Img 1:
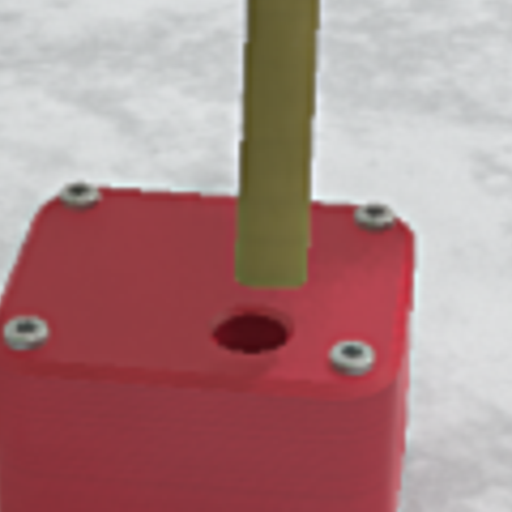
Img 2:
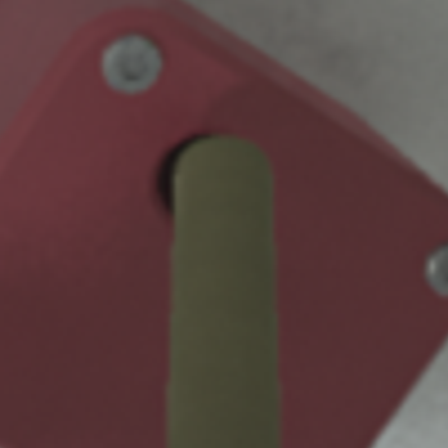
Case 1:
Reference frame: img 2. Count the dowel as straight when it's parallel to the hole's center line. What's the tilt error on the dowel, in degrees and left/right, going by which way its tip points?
14° right

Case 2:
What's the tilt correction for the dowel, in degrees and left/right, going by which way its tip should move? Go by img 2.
14° left

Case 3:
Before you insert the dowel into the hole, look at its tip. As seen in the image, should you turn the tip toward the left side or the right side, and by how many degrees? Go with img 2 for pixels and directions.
The left side, 14 degrees

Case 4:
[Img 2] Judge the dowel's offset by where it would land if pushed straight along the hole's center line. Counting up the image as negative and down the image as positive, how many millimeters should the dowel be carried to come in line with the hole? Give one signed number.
+4 mm

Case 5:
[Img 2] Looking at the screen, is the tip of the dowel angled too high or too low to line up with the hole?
Too high

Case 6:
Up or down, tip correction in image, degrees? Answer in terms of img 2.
Down 21°
